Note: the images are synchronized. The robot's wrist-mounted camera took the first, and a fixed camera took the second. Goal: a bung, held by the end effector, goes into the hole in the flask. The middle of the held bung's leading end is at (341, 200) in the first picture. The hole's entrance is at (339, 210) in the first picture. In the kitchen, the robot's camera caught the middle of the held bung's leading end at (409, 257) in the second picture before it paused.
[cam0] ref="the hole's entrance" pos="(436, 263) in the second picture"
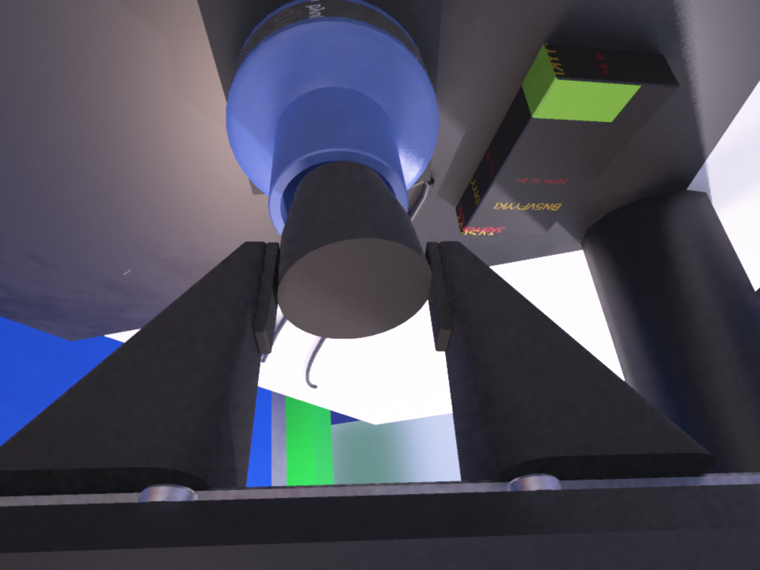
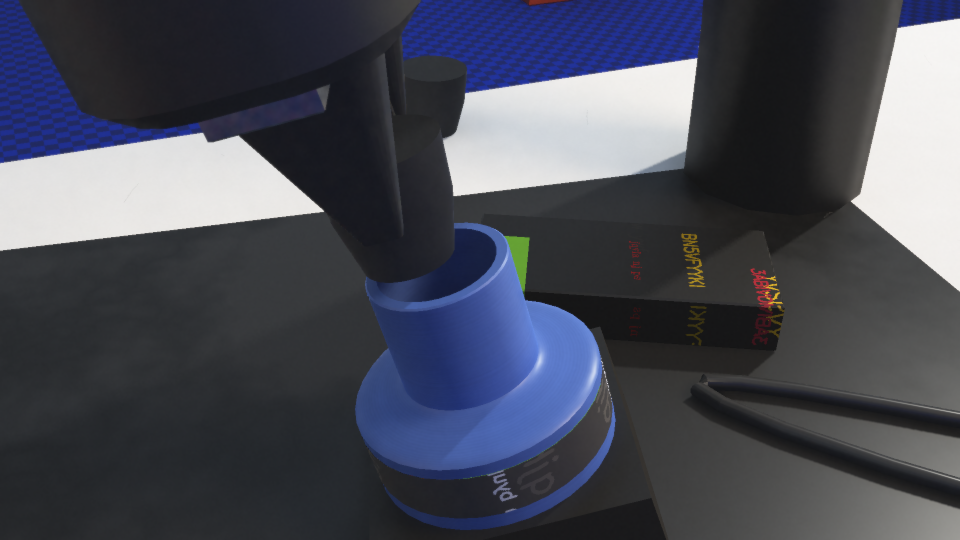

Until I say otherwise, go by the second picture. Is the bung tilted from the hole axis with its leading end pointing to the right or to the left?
Left

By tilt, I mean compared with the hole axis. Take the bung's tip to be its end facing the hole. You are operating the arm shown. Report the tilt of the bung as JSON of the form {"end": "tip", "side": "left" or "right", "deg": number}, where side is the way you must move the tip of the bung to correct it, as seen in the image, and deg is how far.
{"end": "tip", "side": "right", "deg": 2}

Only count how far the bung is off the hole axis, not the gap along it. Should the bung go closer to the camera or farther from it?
Closer

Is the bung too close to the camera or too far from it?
Too far

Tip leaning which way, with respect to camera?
Toward the camera.

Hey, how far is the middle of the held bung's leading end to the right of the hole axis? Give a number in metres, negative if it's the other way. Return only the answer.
-0.005

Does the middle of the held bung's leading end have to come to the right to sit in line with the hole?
Yes
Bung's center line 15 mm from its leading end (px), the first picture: (348, 246)
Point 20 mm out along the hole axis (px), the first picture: (342, 270)
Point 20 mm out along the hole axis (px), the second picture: (410, 189)
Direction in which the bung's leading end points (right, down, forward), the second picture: [0.24, 0.84, 0.48]
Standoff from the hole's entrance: 0.003 m
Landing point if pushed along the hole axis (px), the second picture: (413, 268)
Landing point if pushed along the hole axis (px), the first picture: (340, 192)

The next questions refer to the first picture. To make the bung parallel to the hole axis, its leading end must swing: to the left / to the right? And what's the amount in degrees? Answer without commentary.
4 degrees right

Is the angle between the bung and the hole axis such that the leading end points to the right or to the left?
Left
